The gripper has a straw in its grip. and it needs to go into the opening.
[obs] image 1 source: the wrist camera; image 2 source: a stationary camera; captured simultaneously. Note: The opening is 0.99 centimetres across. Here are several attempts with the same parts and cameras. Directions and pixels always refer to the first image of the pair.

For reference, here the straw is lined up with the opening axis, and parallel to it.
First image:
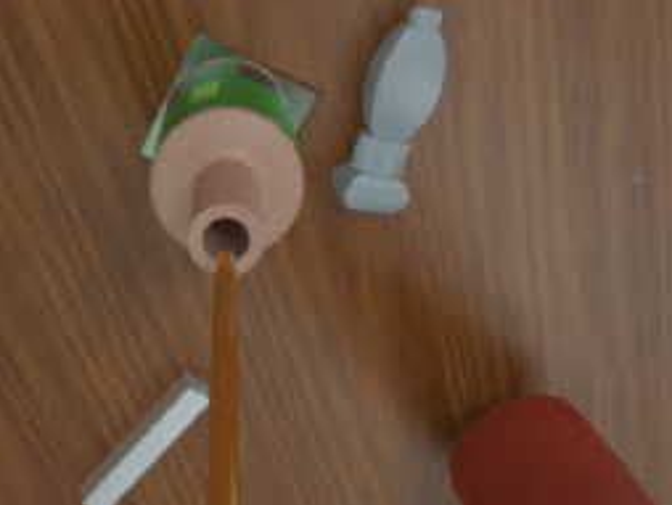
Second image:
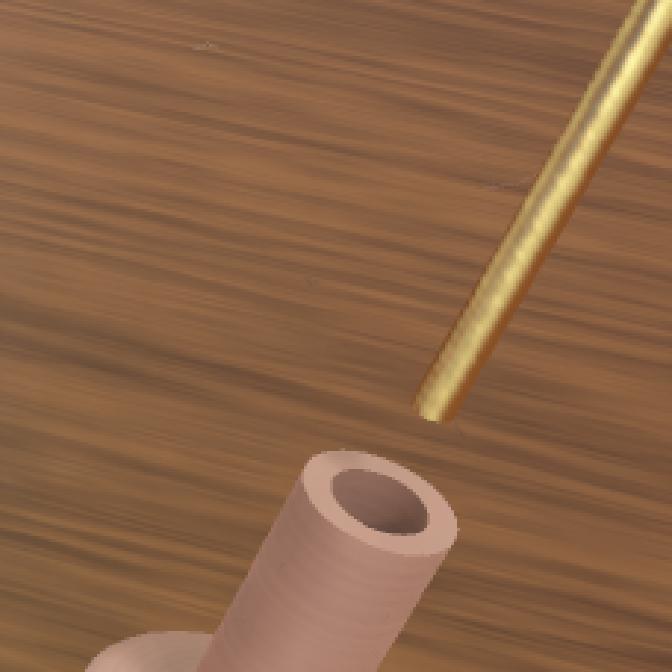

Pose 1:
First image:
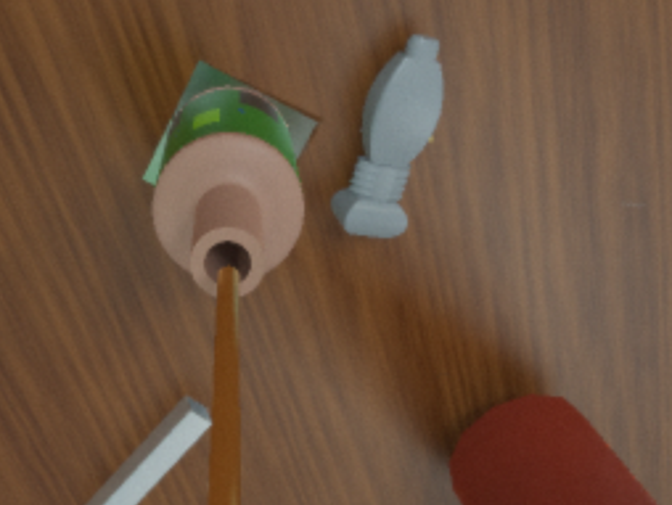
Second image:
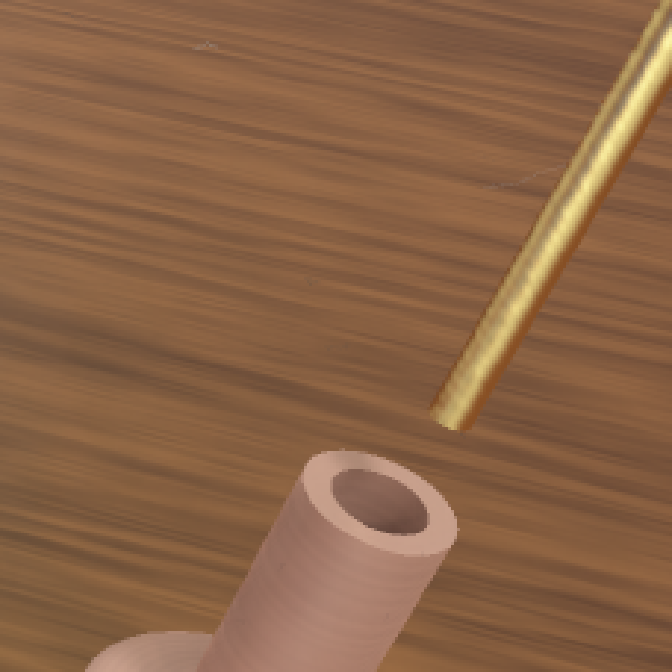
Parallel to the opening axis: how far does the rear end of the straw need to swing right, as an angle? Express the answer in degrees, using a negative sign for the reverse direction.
0
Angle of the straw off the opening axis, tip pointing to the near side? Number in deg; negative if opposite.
0
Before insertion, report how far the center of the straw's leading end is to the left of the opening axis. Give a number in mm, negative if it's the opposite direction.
0
